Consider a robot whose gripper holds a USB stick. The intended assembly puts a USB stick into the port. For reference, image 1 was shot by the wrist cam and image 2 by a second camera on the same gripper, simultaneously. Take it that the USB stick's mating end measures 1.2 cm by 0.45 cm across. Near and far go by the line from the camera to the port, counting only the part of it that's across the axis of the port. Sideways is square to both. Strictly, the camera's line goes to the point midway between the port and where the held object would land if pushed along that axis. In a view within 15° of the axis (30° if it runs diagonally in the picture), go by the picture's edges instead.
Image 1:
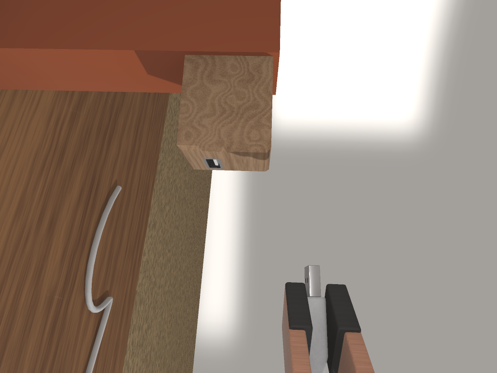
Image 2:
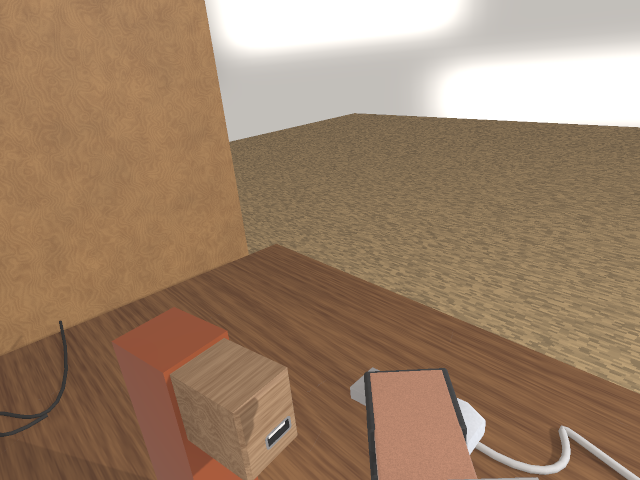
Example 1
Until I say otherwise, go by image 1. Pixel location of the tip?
[311, 266]
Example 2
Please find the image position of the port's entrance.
[213, 163]
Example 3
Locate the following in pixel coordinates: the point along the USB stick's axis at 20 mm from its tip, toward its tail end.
[313, 318]
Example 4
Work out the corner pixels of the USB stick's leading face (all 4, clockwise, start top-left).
[304, 267], [308, 264], [319, 265], [314, 267]
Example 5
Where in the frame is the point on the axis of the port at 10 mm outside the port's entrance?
[211, 186]
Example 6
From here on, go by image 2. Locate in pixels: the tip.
[361, 382]
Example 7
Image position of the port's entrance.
[278, 432]
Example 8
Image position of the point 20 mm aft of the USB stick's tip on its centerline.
[415, 408]
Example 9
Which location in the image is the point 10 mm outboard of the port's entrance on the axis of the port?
[296, 443]
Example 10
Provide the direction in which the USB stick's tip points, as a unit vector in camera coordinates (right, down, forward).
[-0.74, -0.18, 0.65]
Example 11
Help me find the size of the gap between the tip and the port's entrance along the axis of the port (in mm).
41.9 mm
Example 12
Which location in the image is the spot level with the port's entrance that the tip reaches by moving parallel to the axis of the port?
[269, 342]
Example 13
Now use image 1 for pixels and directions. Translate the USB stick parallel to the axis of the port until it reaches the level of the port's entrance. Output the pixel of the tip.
[311, 168]
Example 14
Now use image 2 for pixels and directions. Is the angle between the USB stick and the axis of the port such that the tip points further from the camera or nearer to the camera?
further
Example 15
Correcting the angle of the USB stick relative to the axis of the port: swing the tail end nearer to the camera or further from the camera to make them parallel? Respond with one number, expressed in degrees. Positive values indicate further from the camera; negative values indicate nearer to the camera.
+3.1
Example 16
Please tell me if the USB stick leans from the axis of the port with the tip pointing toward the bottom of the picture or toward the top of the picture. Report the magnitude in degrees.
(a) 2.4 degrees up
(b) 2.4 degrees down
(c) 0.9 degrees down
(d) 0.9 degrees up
a
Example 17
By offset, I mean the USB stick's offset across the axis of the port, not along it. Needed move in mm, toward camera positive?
-32.5 mm
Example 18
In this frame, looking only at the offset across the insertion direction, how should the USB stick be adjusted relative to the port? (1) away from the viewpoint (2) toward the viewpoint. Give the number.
1
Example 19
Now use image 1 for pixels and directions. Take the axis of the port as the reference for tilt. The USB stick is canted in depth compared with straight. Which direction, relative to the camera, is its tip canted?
Away from the camera
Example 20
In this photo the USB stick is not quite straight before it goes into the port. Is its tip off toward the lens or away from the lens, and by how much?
Away from the lens, 3.8°
